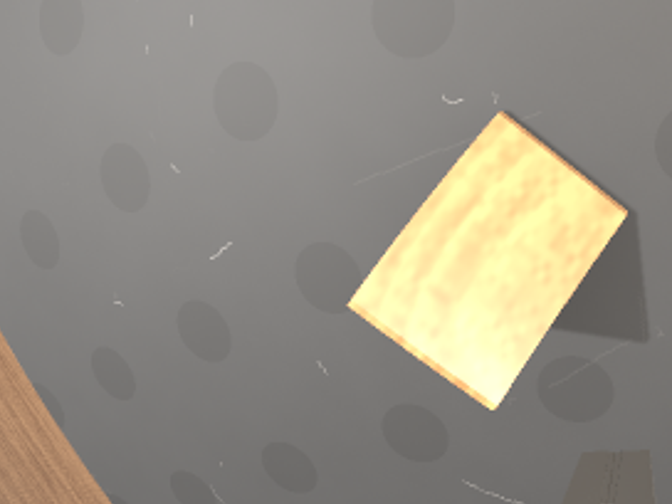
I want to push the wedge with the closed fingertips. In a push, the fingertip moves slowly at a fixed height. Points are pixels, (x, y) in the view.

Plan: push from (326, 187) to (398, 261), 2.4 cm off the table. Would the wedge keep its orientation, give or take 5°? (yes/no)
no
